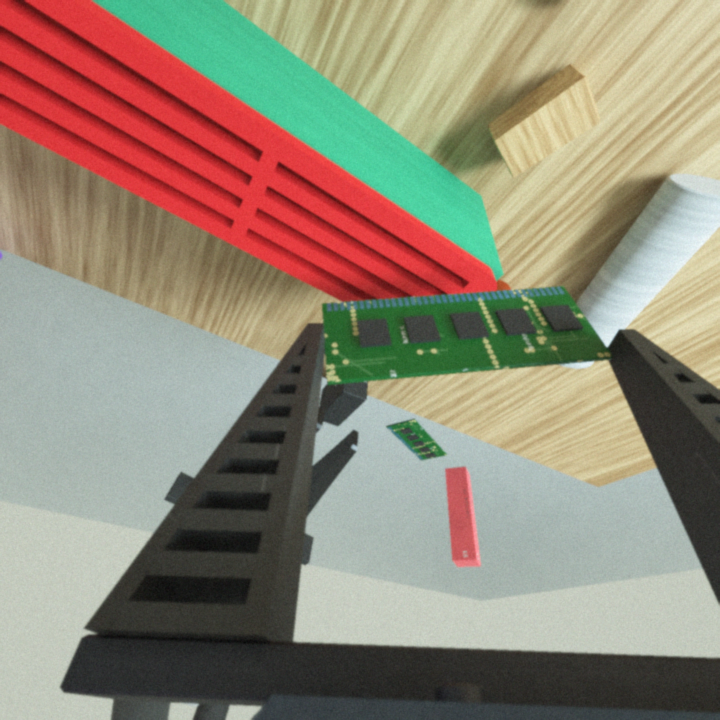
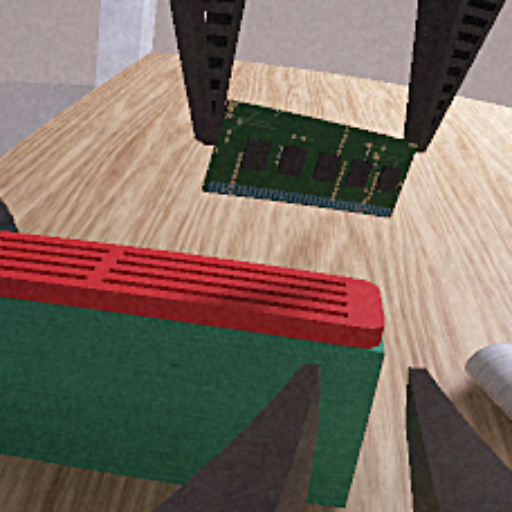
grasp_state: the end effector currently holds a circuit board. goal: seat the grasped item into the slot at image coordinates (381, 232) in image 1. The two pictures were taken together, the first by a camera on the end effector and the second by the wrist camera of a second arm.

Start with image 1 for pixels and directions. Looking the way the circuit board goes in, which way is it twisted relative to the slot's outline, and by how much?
Counterclockwise, 32°
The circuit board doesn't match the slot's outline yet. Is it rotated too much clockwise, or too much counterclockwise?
It's rotated too much counterclockwise.
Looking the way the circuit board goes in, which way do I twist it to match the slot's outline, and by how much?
Clockwise, 32°
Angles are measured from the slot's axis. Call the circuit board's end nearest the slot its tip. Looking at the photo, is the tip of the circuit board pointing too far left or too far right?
It's pointing too far left.
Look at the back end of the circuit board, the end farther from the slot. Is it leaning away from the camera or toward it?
Away
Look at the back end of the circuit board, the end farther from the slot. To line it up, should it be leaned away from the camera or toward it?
Toward it
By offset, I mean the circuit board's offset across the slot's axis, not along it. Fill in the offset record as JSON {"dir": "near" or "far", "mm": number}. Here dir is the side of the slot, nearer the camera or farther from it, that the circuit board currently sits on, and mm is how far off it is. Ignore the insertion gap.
{"dir": "far", "mm": 12.1}
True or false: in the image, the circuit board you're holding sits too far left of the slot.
False
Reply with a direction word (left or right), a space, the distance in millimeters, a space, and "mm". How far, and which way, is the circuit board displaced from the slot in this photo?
right 18.0 mm
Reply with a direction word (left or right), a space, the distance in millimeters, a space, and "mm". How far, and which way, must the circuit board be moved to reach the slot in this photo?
left 18.0 mm
